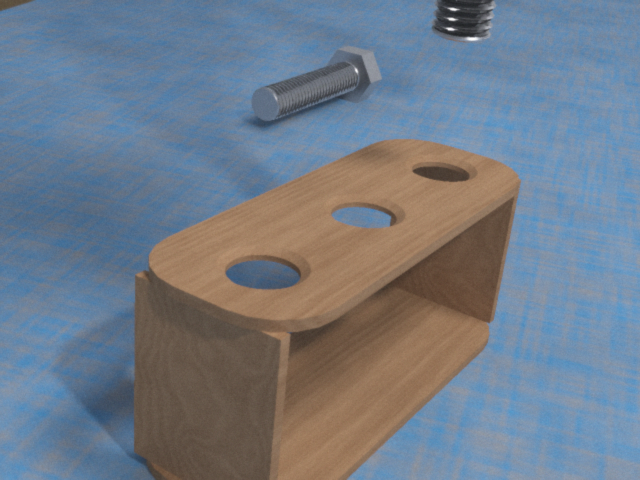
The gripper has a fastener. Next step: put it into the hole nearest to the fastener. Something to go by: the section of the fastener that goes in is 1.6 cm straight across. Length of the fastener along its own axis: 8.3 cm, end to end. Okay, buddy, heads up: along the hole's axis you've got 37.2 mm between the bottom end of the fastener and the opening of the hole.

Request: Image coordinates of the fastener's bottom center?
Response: [460, 33]

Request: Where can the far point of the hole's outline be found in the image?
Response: [442, 158]

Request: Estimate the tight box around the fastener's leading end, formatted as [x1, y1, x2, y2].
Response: [433, 25, 487, 42]

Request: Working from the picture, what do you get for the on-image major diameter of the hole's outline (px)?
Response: 59 px

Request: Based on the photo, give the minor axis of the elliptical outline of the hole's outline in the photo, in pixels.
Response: 20 px

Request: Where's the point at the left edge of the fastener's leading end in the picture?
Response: [432, 30]

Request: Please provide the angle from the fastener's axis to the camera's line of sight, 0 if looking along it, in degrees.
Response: 74.2°

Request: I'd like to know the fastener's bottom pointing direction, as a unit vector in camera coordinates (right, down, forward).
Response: [-0.09, 0.87, 0.48]

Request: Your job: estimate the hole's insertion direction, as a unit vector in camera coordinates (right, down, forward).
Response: [-0.09, 0.90, 0.43]

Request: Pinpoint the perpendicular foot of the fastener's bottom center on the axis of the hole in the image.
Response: [462, 35]

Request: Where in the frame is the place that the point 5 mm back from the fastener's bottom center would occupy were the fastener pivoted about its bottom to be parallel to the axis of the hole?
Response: [463, 14]

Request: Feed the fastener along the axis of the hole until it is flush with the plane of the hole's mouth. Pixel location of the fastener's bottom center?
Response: [439, 165]

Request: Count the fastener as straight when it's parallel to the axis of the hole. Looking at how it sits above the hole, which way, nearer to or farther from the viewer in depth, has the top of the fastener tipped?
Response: Toward the viewer

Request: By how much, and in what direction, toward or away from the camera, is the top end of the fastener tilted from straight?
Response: 3.3° toward the camera

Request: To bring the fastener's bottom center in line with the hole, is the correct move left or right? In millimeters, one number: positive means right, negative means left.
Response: 0.5

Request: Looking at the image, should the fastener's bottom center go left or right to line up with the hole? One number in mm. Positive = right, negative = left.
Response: 0.5

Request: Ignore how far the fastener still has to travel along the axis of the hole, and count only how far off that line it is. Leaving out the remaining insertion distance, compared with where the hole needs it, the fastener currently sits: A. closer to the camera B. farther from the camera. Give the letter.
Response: B

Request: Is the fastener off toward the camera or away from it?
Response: away

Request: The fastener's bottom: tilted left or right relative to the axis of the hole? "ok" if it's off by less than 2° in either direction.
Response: ok
